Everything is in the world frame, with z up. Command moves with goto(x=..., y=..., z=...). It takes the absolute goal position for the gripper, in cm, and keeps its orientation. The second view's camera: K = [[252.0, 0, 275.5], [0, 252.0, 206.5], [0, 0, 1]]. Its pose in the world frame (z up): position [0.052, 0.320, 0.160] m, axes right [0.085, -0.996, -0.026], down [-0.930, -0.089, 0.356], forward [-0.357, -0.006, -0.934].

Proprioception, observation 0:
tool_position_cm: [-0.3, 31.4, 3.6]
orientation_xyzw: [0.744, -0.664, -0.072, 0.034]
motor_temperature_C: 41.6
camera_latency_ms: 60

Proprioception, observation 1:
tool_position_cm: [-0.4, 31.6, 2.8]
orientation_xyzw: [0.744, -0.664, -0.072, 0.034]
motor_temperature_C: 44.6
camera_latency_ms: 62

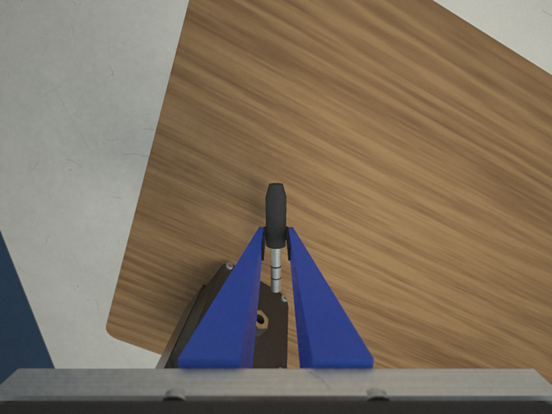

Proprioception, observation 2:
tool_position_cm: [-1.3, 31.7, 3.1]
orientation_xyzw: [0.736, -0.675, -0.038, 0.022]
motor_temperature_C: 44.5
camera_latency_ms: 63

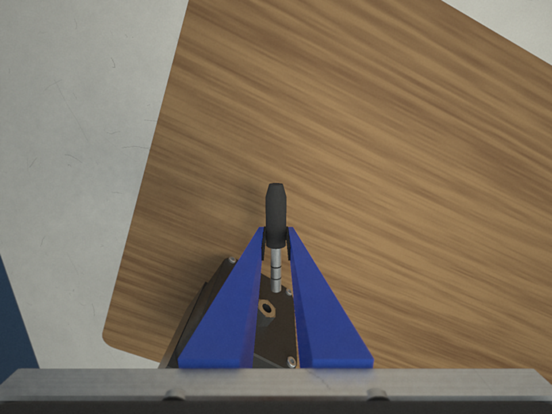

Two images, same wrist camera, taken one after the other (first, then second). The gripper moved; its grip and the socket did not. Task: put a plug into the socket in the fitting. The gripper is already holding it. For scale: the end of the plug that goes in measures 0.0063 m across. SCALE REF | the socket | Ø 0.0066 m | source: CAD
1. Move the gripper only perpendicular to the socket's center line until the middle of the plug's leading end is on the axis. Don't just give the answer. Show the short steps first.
Now at [-1.3, 31.7, 3.1]
Move by [0.0, 0.0, 0.7]
x: -1.3 + 0.0 = -1.3
y: 31.7 + 0.0 = 31.7
z: 3.1 + 0.7 = 3.8
Answer: goto(x=-1.3, y=31.7, z=3.8)

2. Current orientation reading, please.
[0.736, -0.675, -0.038, 0.022]

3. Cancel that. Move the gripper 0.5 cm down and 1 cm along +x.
goto(x=-0.3, y=31.7, z=2.6)
